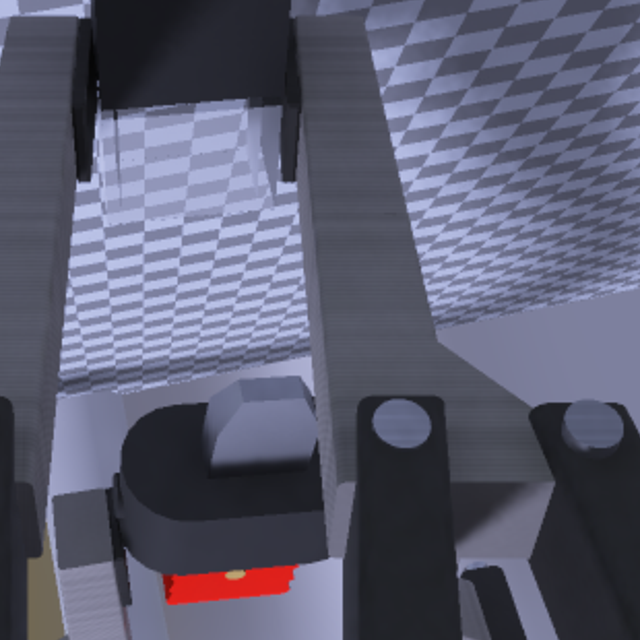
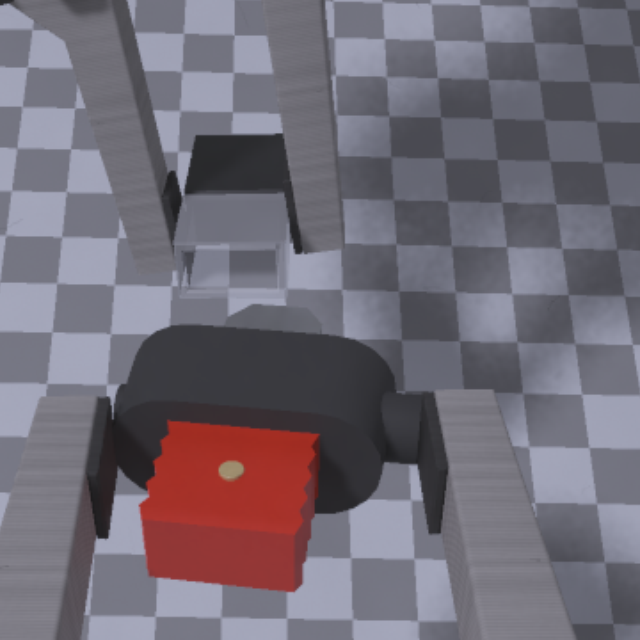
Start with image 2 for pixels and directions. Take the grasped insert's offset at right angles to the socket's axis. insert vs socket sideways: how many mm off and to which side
8.7 mm, right
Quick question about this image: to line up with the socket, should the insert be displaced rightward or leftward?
It should be displaced leftward.
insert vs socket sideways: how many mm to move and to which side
8.7 mm, left
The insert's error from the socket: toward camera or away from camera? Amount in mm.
Toward camera, 12.1 mm.
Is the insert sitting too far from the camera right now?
No
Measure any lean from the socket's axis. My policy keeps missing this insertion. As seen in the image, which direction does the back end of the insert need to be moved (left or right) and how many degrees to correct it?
Right, 6.2 degrees
